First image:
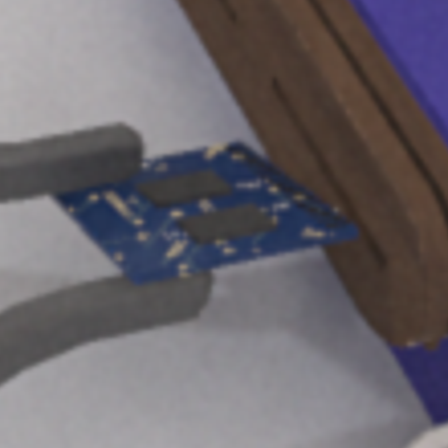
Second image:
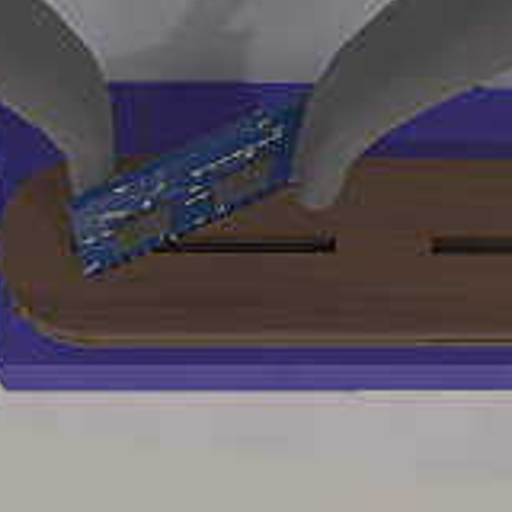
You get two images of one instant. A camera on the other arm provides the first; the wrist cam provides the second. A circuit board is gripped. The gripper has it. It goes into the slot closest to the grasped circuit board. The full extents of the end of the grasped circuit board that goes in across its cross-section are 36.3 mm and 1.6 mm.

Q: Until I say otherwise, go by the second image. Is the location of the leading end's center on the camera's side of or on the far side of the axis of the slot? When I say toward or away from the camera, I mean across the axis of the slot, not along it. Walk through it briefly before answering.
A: The second image: leading end at x=204, y=220, slot at x=204, y=243
The first image: leading end at x=297, y=186, slot at x=326, y=170
Let g be the gap along the axis, d the offset away from the second image's camera, and s the offset to the right in the second image
s ≈ -0.3 mm
In the second image it looks 3.3 mm out along the axis: 0.26 g + 0.96 d = 3.3
In the first image it looks 4.6 mm out along the axis: 0.91 g + 0.36 d + 0.22 s = 4.6
Solving: g = 4.2 mm, d = 2.3 mm
=> far side
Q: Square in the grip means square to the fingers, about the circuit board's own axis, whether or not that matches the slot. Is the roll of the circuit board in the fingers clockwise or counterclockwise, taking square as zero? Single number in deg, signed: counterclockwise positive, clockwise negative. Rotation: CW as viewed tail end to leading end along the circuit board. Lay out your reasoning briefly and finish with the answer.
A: Across its leading end, its midline runs from x=85, y=276 to x=321, y=165
Square in the fingers, that would run from x=72, y=220 to x=336, y=220
So it's rolled about 26° counterclockwise
=> 26
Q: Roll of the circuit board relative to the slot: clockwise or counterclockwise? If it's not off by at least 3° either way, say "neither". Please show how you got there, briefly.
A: Across its leading end, its midline runs from x=85, y=276 to x=321, y=165
Matched to the slot, that would run from x=72, y=220 to x=336, y=220
So it's rolled about 26° counterclockwise
=> counterclockwise
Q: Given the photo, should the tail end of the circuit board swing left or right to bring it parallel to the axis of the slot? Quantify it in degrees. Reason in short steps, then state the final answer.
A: Leading end at x=204, y=220
30 mm back along its center line: x=213, y=146
If it were straight, that would be at x=213, y=146
The difference has a component of 0.0 px right
At about 8.79 px/mm, that's 0.0 / 8.79 = 0.0 mm
Its tail end leans asin(0.0 / 30) = 0° that way
=> 0°
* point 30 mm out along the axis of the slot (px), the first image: x=132, y=209
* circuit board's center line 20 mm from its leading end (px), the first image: x=168, y=212
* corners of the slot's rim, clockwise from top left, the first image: x=274, y=75, x=387, y=260, x=383, y=272, x=271, y=87
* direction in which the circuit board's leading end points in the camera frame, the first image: [0.95, -0.17, 0.27]
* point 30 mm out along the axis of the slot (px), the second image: x=212, y=176
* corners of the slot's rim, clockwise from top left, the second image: x=71, y=235, x=335, y=235, x=336, y=253, x=70, y=252
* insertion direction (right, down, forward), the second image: [0.00, 0.20, 0.98]
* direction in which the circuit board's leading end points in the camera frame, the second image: [0.00, 0.20, 0.98]
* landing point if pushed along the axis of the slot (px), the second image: x=203, y=228
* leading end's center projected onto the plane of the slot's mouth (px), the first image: x=323, y=180
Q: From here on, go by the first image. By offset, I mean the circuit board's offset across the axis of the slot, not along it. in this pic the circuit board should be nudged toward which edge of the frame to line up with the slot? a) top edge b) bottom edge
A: a
